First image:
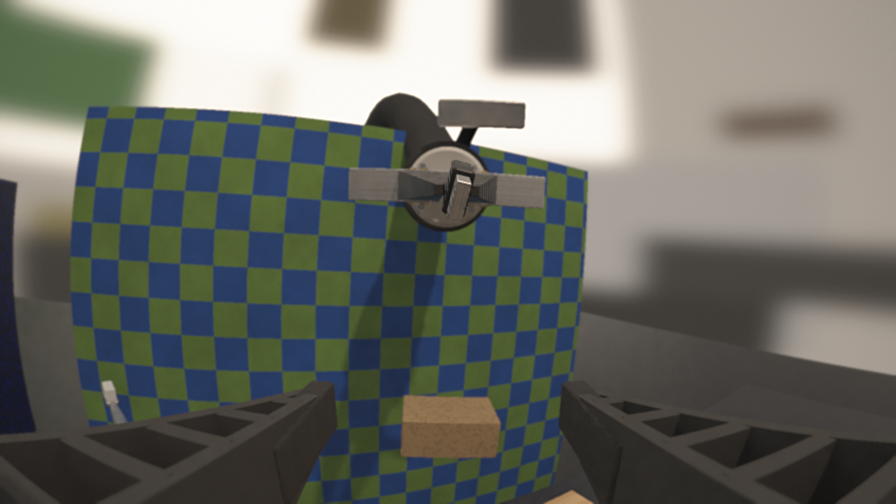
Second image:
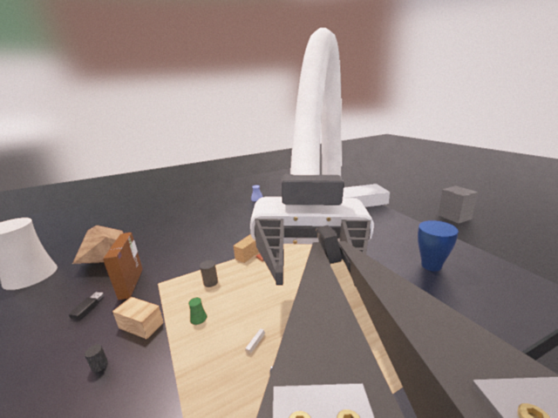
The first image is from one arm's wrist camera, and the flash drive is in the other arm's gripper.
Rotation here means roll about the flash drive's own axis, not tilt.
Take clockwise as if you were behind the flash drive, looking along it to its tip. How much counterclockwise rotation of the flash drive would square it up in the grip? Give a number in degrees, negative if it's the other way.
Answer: -11

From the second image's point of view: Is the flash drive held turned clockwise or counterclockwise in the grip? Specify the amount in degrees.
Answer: Counterclockwise, 11 degrees
